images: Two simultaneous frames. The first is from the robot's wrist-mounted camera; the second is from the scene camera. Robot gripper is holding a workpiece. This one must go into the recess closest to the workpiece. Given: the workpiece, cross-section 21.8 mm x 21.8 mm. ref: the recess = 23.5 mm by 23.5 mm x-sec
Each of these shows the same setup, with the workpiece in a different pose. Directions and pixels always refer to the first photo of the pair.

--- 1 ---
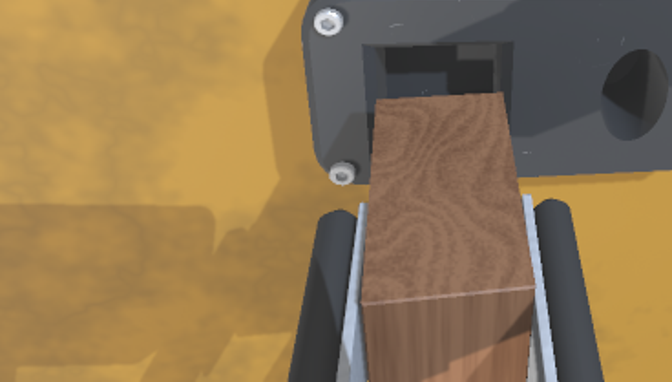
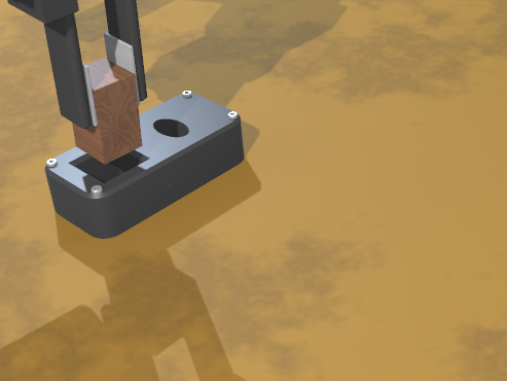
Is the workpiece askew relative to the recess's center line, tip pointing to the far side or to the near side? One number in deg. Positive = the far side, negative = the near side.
-3

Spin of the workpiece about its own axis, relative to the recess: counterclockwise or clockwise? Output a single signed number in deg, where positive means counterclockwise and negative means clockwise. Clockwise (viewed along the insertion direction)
0

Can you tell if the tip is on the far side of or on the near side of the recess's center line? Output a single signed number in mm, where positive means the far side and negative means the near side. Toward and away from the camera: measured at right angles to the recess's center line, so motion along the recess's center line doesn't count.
2.0

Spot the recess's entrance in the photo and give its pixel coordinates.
(439, 103)

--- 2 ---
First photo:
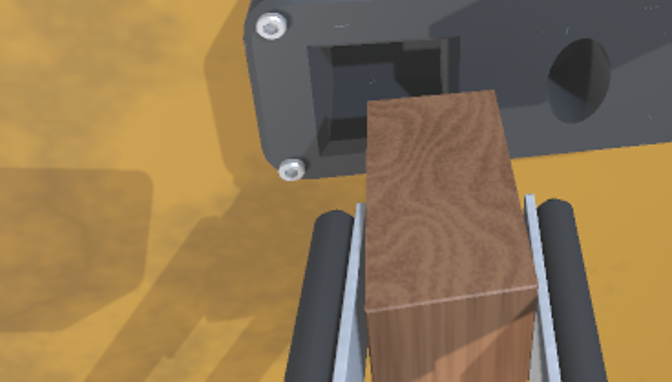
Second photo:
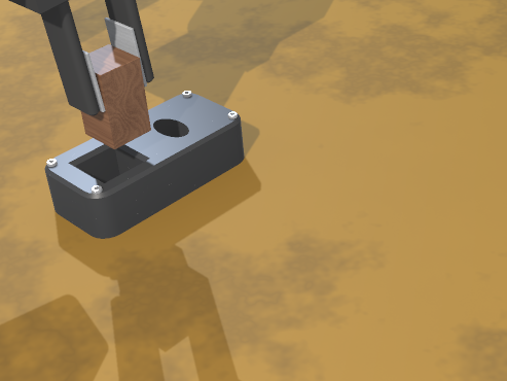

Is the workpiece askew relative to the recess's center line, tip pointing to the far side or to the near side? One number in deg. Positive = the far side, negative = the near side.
0

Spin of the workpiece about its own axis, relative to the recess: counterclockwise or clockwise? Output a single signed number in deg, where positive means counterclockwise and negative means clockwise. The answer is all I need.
1

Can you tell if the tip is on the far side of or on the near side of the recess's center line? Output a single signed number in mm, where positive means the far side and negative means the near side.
0.5

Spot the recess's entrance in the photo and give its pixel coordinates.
(387, 98)

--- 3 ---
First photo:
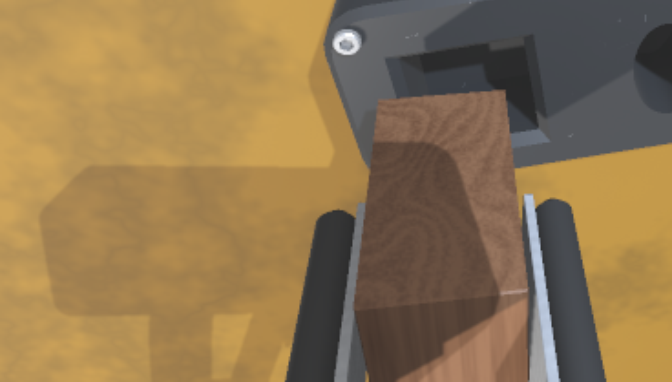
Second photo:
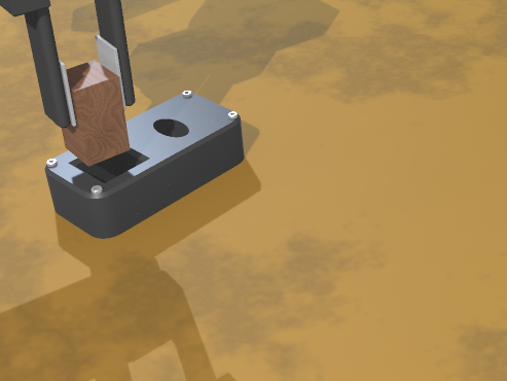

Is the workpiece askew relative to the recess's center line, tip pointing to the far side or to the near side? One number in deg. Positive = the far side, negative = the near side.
0

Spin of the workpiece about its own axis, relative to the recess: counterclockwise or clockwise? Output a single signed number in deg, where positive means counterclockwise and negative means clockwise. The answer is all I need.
-7

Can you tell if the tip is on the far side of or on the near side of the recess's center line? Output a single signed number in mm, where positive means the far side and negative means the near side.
1.0

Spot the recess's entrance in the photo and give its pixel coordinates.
(472, 101)

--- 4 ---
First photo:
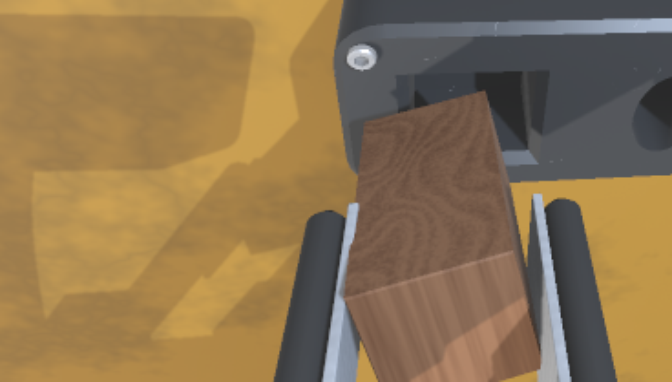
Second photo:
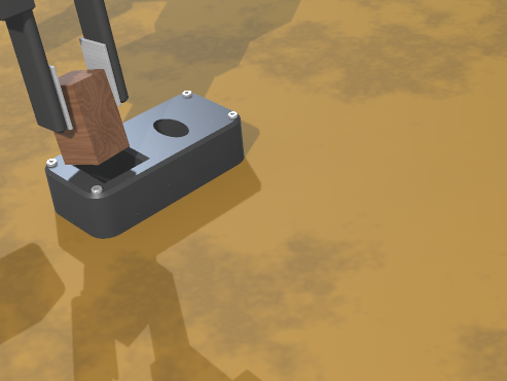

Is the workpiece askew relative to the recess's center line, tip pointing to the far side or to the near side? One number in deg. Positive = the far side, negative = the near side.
16

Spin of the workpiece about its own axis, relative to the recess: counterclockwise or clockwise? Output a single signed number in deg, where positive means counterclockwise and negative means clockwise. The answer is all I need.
13

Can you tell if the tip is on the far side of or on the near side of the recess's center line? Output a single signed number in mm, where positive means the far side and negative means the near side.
0.8

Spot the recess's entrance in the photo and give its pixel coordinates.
(472, 122)

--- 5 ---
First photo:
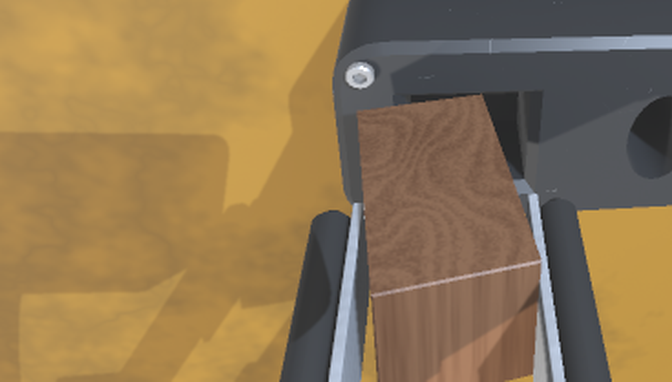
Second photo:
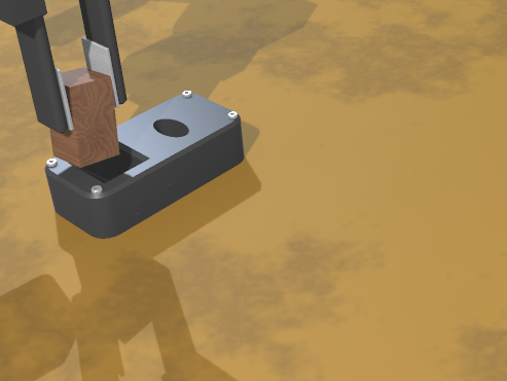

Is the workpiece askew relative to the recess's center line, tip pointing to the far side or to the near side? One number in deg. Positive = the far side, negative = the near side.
6

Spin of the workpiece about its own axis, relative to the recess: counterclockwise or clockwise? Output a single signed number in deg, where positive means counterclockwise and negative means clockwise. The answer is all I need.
0

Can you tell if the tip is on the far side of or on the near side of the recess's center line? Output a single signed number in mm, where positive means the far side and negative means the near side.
-4.6

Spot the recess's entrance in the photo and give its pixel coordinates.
(468, 147)

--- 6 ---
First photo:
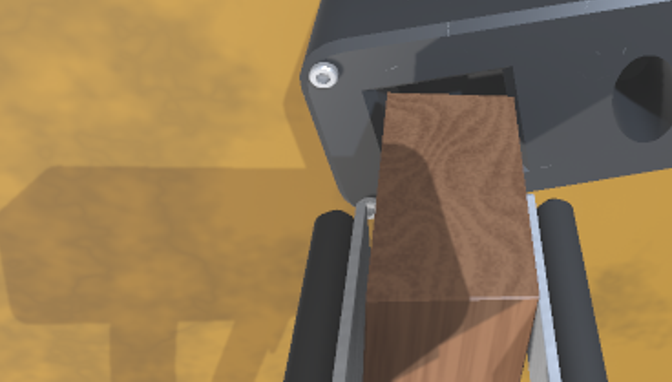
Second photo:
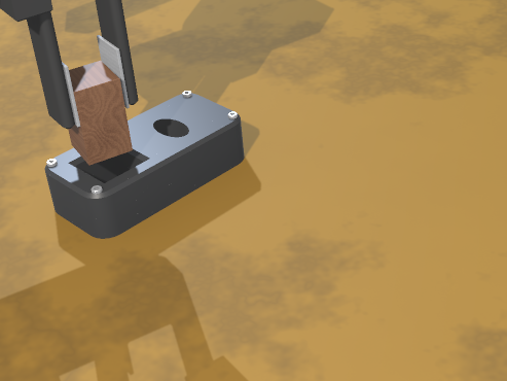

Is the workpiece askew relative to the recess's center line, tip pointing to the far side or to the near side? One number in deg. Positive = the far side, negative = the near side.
0

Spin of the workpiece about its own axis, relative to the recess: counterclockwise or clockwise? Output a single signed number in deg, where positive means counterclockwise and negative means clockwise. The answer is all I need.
-14

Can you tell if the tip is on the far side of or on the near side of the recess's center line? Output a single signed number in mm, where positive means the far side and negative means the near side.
-3.8

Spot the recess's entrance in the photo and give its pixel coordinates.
(450, 133)
